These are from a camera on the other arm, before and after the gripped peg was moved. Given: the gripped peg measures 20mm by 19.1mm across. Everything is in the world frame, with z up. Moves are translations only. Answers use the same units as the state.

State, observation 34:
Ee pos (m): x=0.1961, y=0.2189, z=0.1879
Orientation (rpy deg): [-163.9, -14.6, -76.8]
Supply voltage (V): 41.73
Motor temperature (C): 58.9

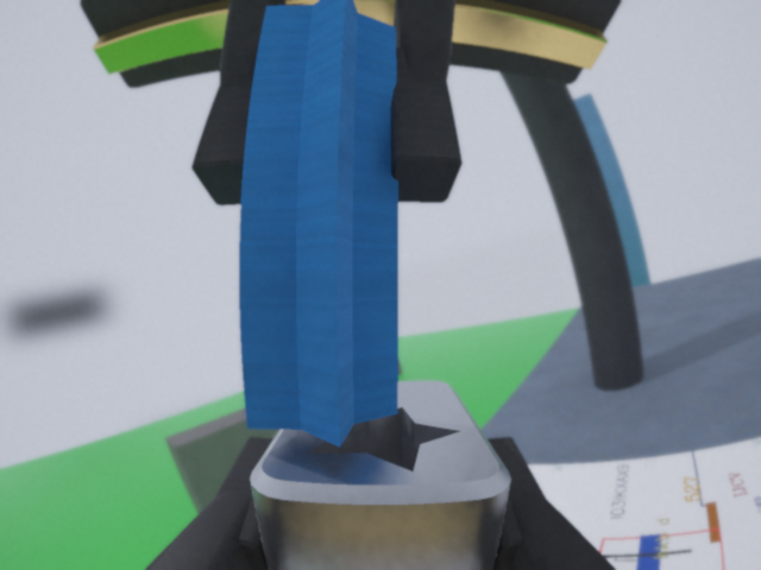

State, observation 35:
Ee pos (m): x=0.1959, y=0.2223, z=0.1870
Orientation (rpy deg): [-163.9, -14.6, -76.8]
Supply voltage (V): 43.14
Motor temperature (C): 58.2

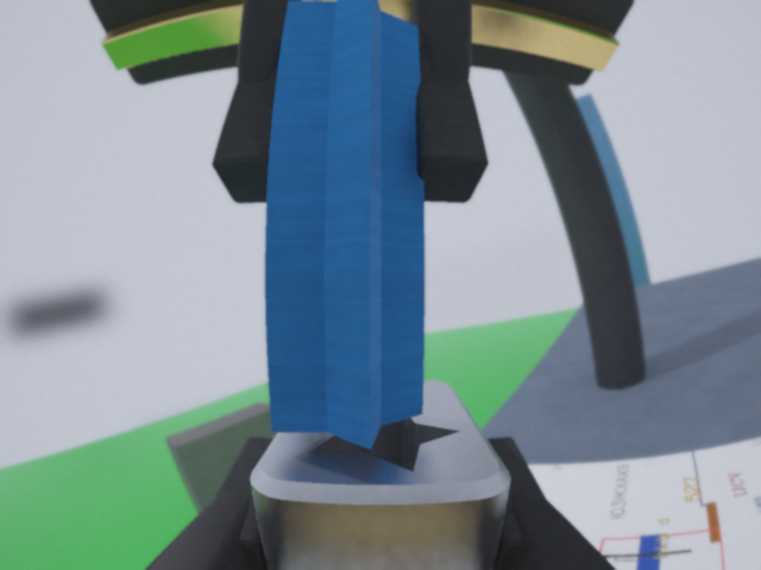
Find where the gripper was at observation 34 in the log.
x=0.1961, y=0.2189, z=0.1879
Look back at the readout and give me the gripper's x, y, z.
x=0.1959, y=0.2223, z=0.1870
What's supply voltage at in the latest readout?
43.14 V
